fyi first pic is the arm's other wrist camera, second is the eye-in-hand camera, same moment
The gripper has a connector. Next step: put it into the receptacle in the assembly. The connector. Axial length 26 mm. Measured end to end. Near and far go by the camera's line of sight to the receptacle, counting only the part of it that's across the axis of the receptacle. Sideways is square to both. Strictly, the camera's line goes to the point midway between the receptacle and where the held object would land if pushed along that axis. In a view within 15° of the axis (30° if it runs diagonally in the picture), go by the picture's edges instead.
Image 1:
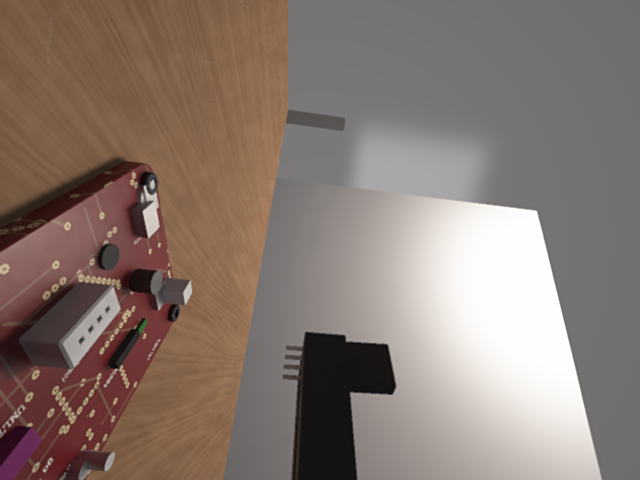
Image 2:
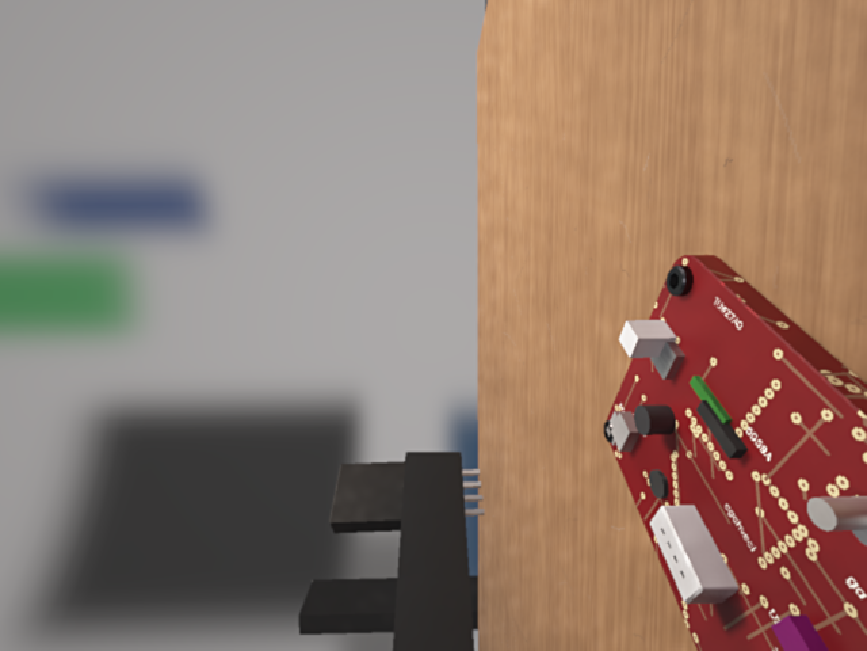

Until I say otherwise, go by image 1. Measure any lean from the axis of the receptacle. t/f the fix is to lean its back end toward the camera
false

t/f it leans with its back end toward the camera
true

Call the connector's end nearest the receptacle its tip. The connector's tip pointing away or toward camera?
away

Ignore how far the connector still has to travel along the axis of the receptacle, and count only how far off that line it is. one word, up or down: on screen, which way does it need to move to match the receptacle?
up

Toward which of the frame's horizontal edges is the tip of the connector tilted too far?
Toward the bottom edge

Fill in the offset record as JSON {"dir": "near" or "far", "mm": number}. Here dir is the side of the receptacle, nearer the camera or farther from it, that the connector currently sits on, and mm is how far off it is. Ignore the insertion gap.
{"dir": "far", "mm": 14.5}

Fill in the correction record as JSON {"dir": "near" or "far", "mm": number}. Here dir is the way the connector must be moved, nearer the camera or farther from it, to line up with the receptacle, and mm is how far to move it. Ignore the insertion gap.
{"dir": "near", "mm": 14.5}

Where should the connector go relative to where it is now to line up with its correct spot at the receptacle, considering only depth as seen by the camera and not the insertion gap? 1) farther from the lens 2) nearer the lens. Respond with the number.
2
